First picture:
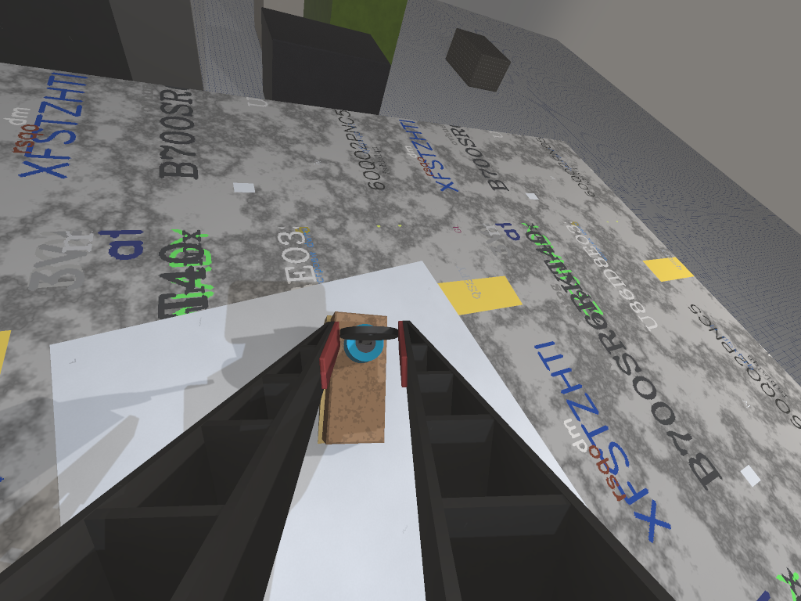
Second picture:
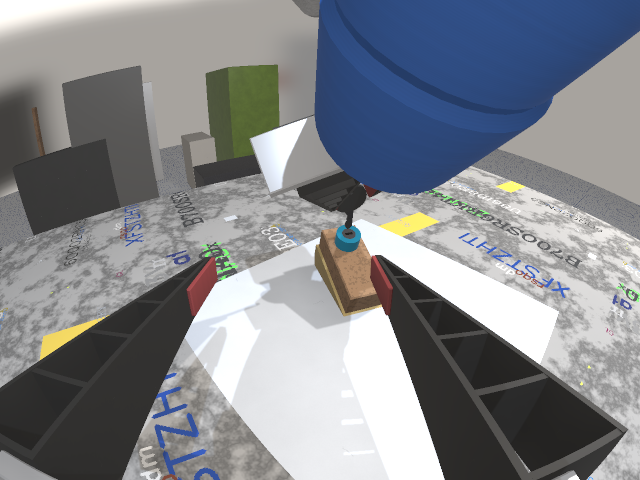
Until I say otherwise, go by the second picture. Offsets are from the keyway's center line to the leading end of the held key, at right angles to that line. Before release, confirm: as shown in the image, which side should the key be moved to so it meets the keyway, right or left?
Right
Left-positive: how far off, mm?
2 mm
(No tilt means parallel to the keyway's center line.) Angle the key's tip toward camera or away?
toward
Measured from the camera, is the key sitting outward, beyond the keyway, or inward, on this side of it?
Inward
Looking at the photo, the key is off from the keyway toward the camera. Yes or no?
Yes
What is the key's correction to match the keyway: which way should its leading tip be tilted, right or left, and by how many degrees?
Left, 6 degrees
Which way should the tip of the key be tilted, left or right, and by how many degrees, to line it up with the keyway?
Left, 6 degrees
